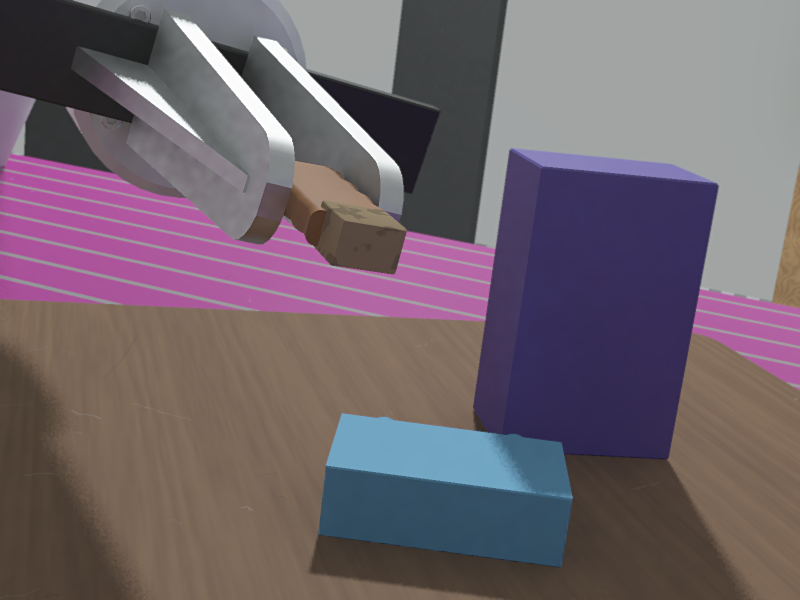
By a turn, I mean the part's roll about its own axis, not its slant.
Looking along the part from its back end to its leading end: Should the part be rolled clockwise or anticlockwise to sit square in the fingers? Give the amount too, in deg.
Anticlockwise, 4.1°

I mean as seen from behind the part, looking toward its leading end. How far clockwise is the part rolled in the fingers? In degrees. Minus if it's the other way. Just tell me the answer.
+4.1

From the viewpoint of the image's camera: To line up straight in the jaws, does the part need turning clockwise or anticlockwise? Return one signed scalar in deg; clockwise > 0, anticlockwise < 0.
+4.1
